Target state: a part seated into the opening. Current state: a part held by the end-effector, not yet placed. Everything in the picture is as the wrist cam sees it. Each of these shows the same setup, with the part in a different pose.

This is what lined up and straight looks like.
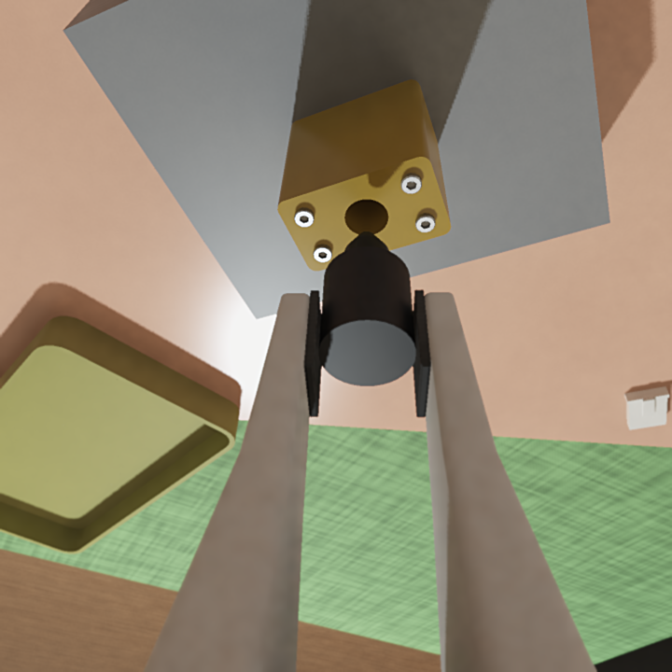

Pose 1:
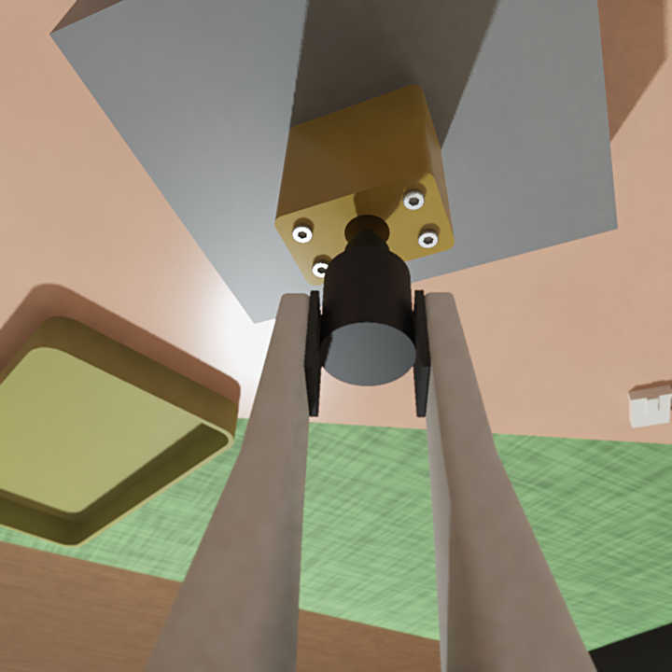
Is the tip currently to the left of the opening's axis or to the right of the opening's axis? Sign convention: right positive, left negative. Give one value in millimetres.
0.0

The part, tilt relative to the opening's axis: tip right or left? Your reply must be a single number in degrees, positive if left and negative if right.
-0.2

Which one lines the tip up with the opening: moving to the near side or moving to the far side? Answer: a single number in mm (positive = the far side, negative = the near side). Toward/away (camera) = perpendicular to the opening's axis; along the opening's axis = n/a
0.1

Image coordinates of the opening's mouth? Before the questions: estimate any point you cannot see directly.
[367, 233]

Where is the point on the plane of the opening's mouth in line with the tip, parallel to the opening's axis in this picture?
[367, 232]

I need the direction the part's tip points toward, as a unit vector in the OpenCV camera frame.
[0.03, -0.73, 0.68]

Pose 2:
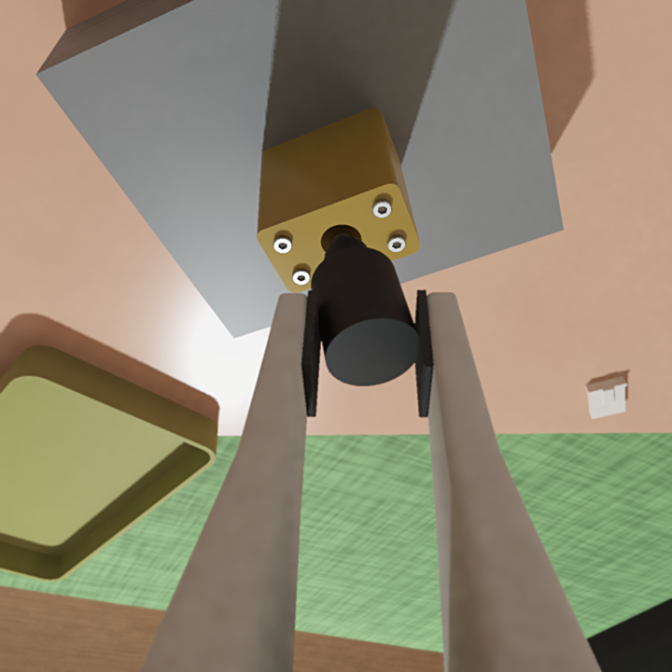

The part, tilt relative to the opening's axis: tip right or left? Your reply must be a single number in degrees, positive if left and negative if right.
5.8

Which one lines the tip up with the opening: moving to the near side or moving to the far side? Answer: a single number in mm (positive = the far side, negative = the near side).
9.3

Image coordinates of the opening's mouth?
[341, 241]

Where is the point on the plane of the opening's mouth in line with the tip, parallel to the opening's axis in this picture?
[339, 210]

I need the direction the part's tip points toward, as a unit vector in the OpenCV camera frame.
[-0.16, -0.69, 0.70]

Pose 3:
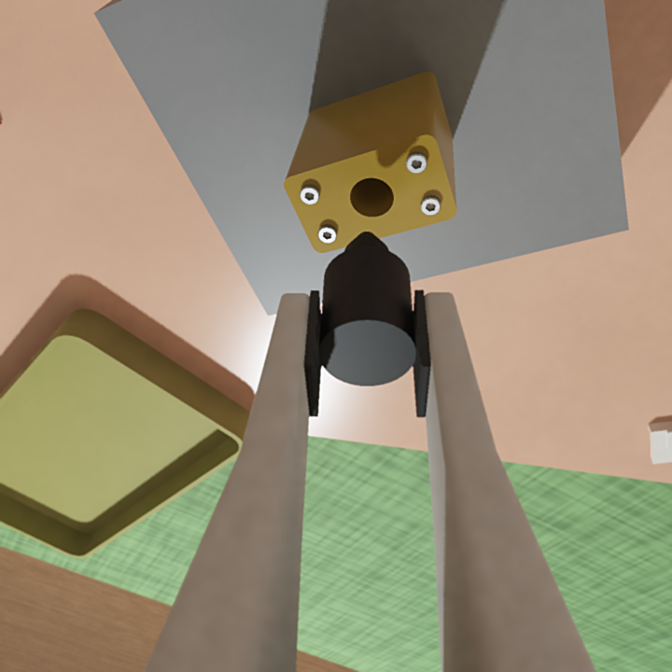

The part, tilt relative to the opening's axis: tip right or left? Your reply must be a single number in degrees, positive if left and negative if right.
4.9

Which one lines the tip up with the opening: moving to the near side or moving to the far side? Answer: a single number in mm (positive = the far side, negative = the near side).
-4.1

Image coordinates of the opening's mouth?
[371, 197]

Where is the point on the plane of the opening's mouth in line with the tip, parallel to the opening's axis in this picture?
[370, 213]

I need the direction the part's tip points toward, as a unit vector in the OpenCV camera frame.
[0.03, -0.71, 0.70]

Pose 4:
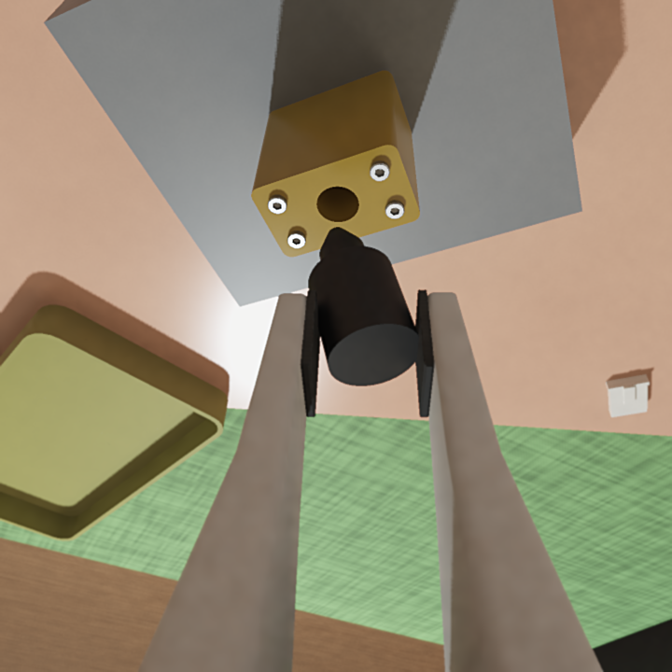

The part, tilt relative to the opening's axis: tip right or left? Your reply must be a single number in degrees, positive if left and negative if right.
13.6

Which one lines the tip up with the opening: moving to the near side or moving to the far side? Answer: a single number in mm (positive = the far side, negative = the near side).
2.3

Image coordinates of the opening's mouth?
[337, 204]

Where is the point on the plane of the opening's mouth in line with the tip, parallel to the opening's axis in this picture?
[338, 196]

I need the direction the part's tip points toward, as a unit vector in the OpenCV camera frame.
[-0.21, -0.74, 0.64]

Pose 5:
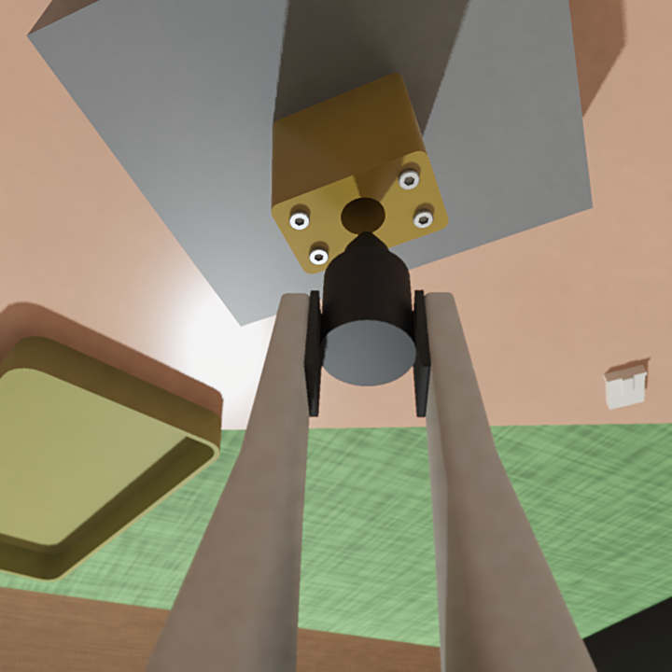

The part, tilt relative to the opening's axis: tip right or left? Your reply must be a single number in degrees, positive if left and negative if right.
-5.4

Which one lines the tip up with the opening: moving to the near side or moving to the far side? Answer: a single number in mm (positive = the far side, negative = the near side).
-2.4

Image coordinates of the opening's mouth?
[363, 216]

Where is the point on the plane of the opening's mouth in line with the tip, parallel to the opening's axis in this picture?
[364, 225]

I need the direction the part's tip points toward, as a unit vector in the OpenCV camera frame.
[0.03, -0.71, 0.70]

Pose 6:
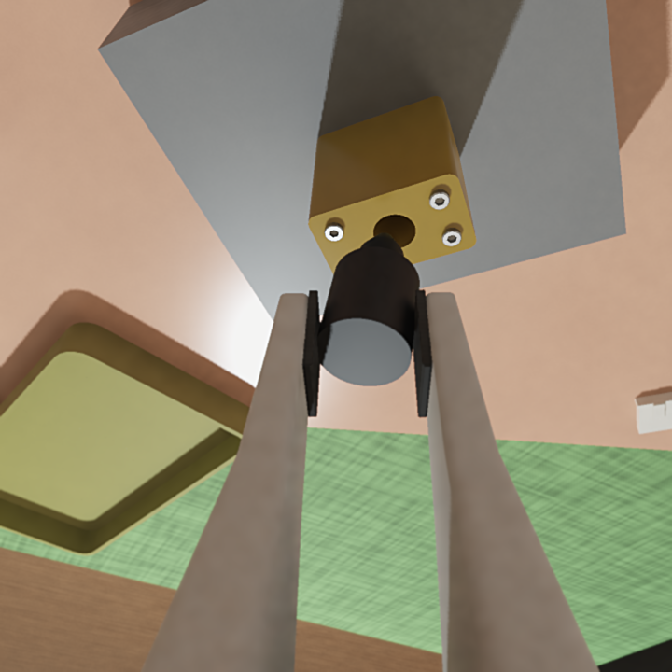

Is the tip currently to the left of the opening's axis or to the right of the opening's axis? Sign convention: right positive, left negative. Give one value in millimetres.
-2.5

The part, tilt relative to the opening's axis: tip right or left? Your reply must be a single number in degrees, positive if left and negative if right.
-7.7

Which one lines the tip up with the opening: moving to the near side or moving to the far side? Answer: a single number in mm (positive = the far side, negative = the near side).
5.2

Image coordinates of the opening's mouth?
[394, 232]

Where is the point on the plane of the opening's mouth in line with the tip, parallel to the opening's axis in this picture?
[383, 215]

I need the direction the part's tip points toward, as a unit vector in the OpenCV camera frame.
[0.16, -0.70, 0.70]

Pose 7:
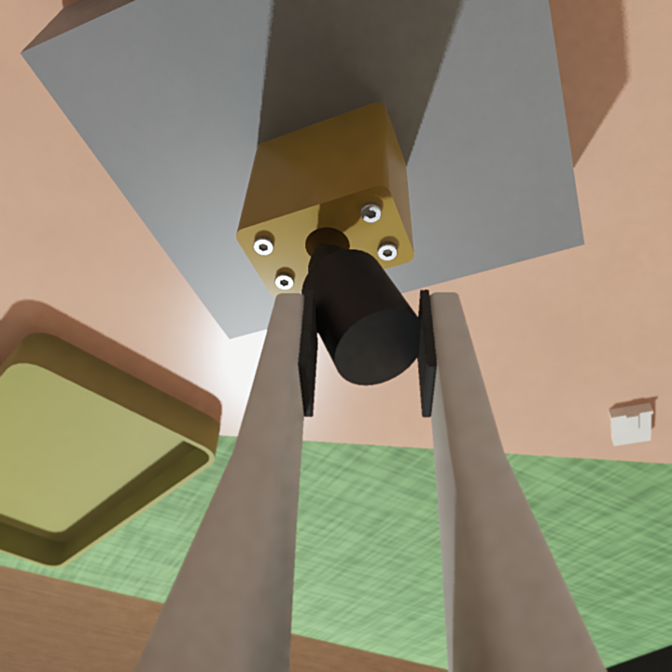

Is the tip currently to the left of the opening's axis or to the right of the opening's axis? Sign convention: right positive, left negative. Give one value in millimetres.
-1.4

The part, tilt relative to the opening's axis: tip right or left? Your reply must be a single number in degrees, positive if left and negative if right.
20.4

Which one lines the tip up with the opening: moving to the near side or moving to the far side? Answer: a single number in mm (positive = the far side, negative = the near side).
0.0

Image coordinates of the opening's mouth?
[327, 245]

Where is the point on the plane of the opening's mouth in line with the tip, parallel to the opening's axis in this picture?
[321, 245]

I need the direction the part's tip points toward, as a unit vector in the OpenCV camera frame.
[-0.33, -0.60, 0.73]
